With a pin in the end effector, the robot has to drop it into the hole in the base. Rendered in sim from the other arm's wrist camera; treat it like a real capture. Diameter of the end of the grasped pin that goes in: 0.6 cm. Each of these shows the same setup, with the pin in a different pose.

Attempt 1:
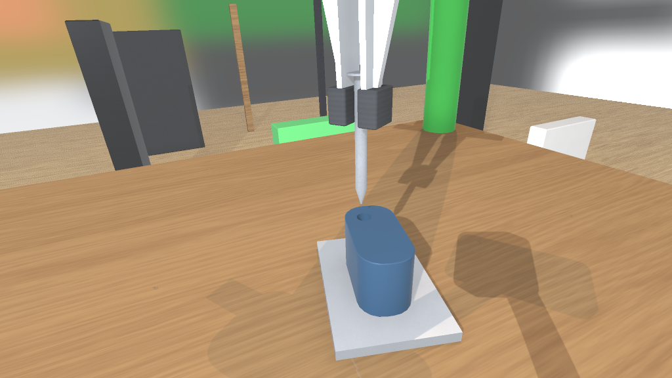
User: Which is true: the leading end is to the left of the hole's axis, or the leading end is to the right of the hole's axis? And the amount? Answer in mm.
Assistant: 1.5 mm left
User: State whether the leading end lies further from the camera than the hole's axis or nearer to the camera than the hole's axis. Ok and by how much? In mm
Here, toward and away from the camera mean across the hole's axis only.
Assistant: 0.2 mm further
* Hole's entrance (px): (364, 216)
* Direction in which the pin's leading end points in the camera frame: [0.04, 0.91, 0.42]

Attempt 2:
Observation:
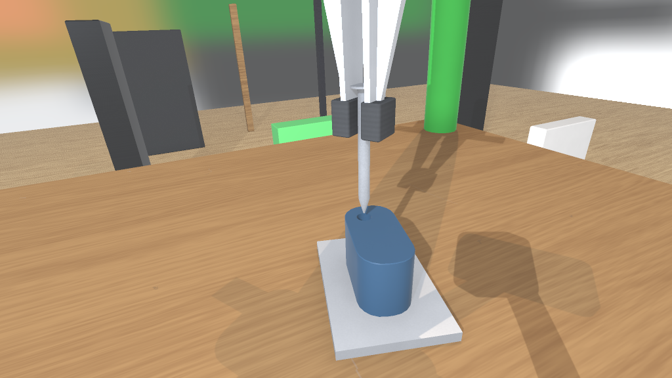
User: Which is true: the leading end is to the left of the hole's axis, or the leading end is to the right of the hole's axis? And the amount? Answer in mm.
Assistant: 0.0 mm
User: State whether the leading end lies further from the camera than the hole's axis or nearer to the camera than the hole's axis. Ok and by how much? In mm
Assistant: 0.0 mm
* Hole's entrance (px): (364, 216)
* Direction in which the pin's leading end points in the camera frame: [0.04, 0.91, 0.42]

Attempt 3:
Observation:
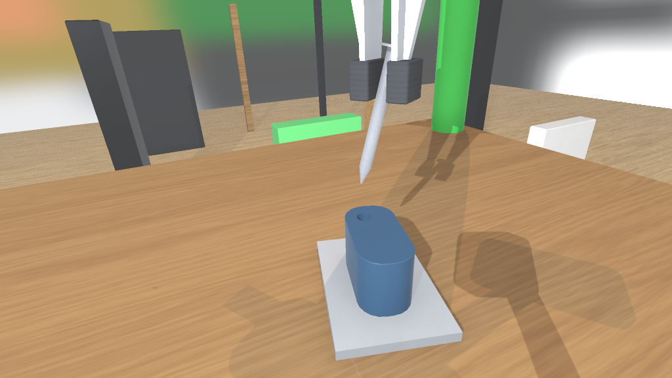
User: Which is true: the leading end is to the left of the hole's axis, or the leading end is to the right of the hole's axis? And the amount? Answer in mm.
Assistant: 1.4 mm left
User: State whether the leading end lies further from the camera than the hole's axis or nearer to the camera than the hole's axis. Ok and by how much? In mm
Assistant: 0.7 mm nearer
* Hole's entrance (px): (364, 216)
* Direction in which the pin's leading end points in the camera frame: [-0.19, 0.88, 0.43]

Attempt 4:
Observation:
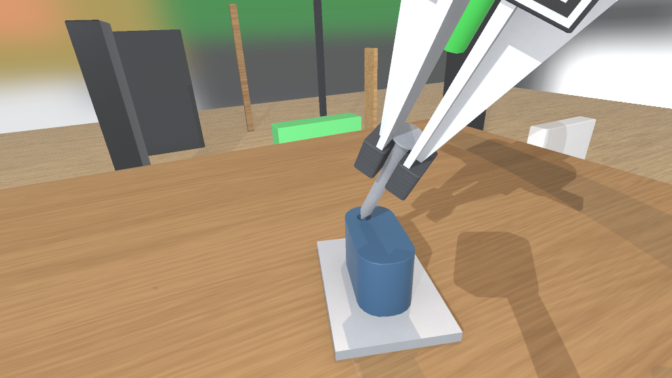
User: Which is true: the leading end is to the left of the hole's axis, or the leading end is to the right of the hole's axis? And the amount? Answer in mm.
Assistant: 1.3 mm left
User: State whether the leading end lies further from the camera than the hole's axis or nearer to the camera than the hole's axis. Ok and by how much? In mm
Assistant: 2.5 mm nearer
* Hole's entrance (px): (364, 216)
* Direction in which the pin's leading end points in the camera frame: [-0.20, 0.54, 0.82]

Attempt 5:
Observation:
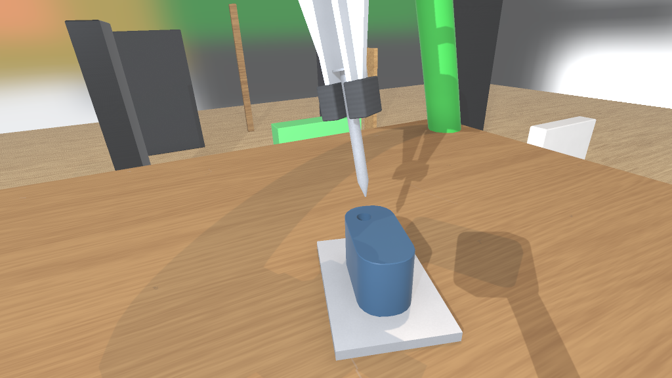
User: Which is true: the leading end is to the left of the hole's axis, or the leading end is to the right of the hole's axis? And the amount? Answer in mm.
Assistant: 0.8 mm right
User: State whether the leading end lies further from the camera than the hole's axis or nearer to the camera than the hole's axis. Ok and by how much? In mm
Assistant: 4.8 mm further
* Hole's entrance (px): (364, 216)
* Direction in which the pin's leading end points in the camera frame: [0.18, 0.93, 0.32]

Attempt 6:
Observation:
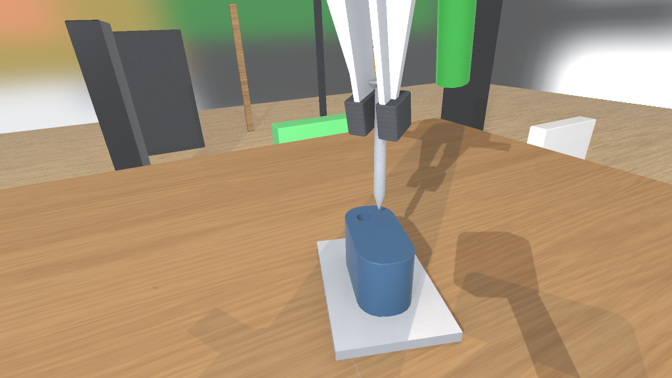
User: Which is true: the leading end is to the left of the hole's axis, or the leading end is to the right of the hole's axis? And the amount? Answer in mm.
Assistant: 8.0 mm right
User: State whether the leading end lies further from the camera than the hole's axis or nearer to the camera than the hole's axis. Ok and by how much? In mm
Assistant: 1.3 mm further
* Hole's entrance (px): (364, 216)
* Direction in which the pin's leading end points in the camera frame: [0.04, 0.91, 0.42]

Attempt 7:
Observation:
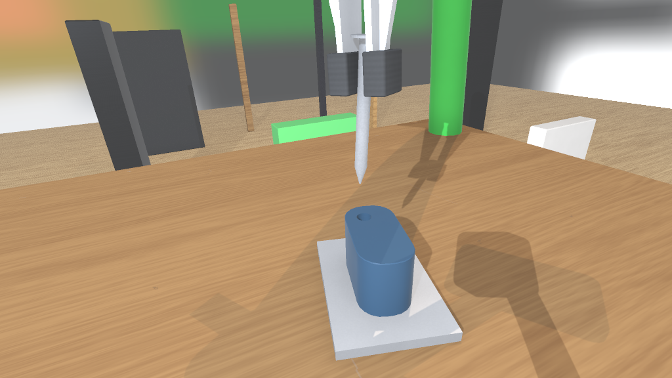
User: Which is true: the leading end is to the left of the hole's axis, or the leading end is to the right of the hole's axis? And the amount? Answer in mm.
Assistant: 2.0 mm left
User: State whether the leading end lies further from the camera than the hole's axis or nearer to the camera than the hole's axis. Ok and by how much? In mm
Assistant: 7.7 mm nearer
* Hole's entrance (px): (364, 216)
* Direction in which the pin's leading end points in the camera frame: [-0.01, 0.89, 0.46]

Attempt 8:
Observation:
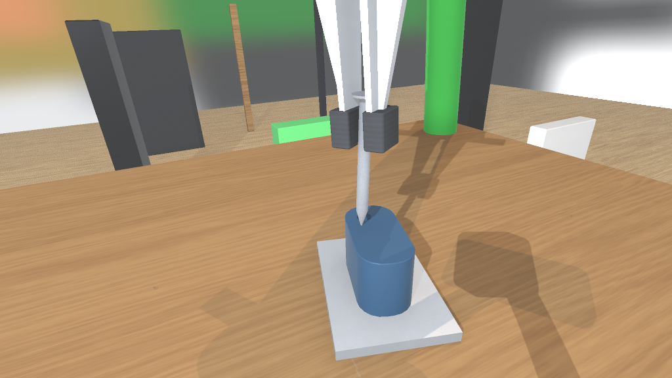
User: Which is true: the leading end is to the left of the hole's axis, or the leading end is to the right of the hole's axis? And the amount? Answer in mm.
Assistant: 1.4 mm left
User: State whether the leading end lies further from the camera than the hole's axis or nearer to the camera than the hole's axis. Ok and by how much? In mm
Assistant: 8.7 mm nearer
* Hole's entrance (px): (364, 216)
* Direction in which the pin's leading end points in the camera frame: [0.00, 0.90, 0.44]
